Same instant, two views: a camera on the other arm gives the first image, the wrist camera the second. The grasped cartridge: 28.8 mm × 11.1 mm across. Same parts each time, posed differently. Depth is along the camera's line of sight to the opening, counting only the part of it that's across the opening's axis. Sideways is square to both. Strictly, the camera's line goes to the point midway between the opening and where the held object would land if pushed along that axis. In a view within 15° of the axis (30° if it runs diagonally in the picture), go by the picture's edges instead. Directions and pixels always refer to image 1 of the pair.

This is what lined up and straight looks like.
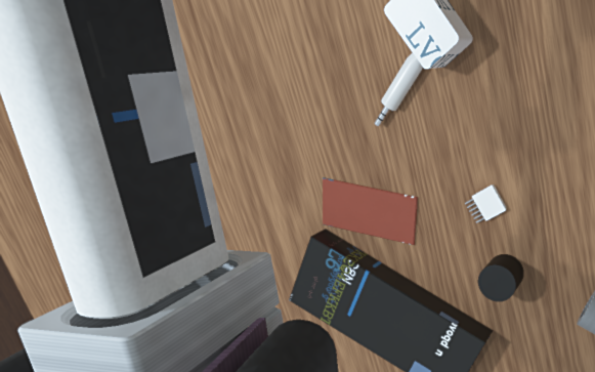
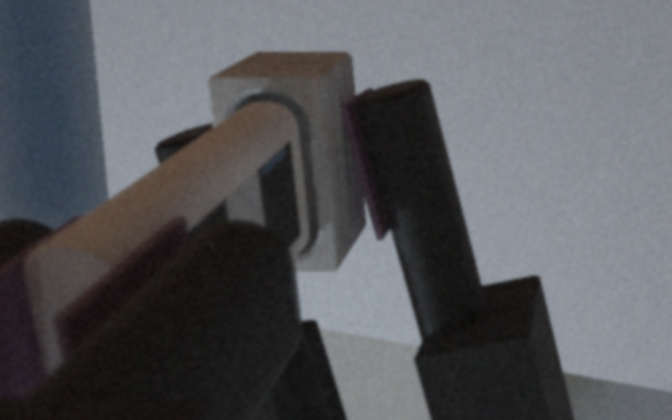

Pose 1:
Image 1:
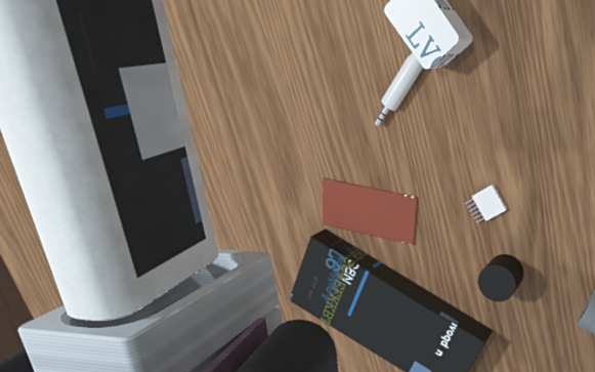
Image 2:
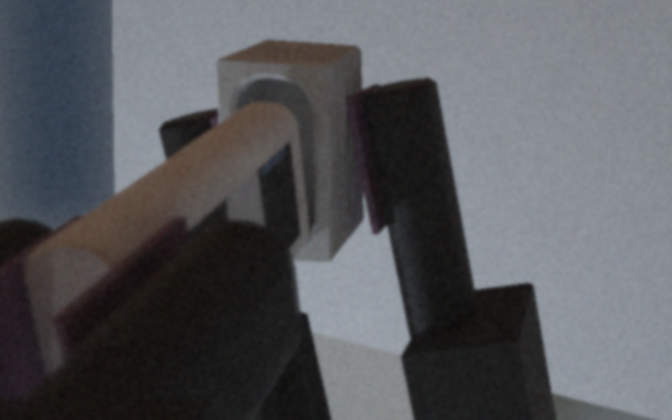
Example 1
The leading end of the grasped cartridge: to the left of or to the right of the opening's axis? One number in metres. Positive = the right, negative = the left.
-0.0014

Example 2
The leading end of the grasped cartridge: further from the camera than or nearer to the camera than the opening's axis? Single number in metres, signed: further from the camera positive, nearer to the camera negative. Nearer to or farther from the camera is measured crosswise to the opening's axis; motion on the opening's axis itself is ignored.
-0.0018

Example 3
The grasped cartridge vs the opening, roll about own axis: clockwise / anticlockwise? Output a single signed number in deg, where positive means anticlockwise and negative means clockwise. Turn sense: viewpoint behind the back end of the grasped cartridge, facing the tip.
+3

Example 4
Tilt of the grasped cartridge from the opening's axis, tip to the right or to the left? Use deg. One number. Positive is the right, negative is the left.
0

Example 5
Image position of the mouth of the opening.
(161, 284)

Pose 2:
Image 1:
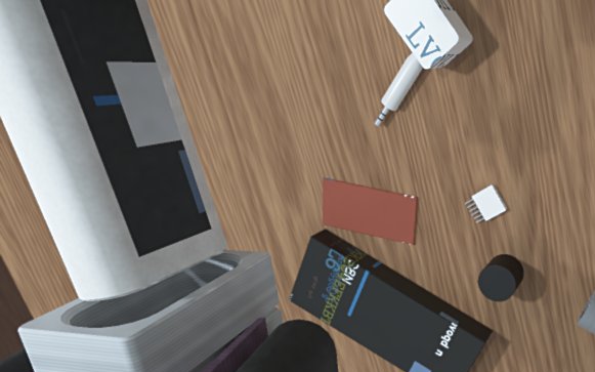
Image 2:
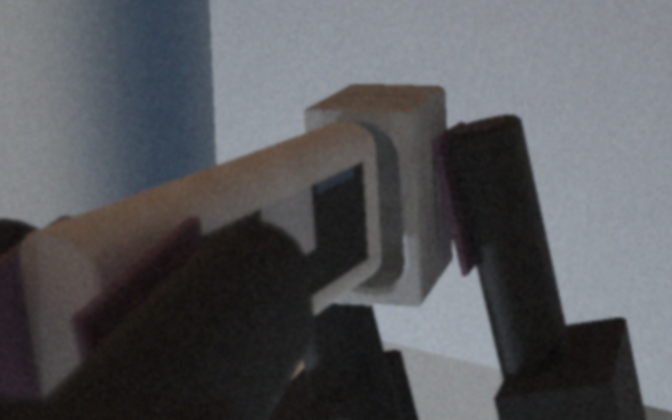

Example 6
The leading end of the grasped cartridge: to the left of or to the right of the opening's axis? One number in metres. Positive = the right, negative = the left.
+0.0006

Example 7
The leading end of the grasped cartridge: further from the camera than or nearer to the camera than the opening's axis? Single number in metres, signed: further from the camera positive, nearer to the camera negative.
+0.0028

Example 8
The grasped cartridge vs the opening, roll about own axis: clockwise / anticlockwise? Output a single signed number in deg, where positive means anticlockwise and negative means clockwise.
0

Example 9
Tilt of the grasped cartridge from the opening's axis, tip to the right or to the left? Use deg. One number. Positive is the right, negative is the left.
+5

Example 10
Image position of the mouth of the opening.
(161, 284)
